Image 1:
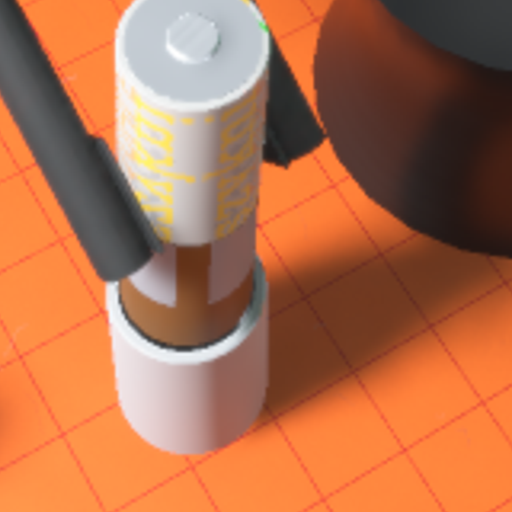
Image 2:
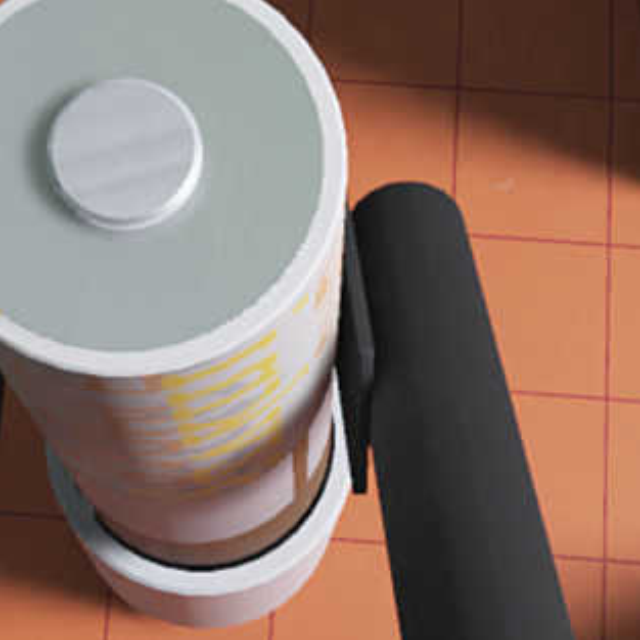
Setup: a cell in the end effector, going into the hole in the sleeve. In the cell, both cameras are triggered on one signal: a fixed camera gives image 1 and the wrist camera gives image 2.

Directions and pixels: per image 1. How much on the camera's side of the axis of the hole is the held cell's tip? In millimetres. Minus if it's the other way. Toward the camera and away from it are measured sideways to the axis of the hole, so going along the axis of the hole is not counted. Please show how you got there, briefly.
Tip at [186, 284], hole at [186, 285]
Gap along the axis ≈ 0.5 mm
Pushed straight in, it lands at [186, 285]
Its miss has a component of 0.1 px further from the camera
Scale that way ≈ 5.87 px/mm
Offset = 0.1 / 5.87 = 0.0 mm
=> 0.0
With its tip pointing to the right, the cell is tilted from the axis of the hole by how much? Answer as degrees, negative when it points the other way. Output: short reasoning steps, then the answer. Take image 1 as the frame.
Tip at [186, 284]
50 mm back along its center line: [190, 118]
If it were straight, that would be at [176, 121]
The difference has a component of 14.5 px to the right
At about 7.06 px/mm, that's 14.5 / 7.06 = 2.1 mm
Its top leans asin(2.1 / 50) = 2° that way, so its tip points to the left
=> -2
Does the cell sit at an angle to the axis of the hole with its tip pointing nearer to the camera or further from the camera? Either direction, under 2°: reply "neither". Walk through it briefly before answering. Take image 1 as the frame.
If it were straight, the cell would be seen about 26° from end-on
It's seen about 27° from end-on
Its top leans 27 - 26 = 1° further from the camera, so its tip points nearer to the camera
=> neither
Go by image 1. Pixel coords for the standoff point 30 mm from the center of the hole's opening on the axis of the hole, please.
[181, 192]
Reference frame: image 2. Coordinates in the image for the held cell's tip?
[200, 434]
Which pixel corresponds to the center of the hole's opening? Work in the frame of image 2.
[200, 435]
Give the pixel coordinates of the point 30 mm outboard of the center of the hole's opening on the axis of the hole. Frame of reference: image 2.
[194, 359]
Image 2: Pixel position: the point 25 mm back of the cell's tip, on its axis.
[182, 366]
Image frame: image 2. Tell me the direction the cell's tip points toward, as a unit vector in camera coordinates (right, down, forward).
[0.07, 0.32, 0.95]
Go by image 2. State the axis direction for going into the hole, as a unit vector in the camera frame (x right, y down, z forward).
[0.03, 0.30, 0.95]
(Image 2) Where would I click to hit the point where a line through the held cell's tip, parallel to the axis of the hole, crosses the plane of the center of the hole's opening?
[200, 435]
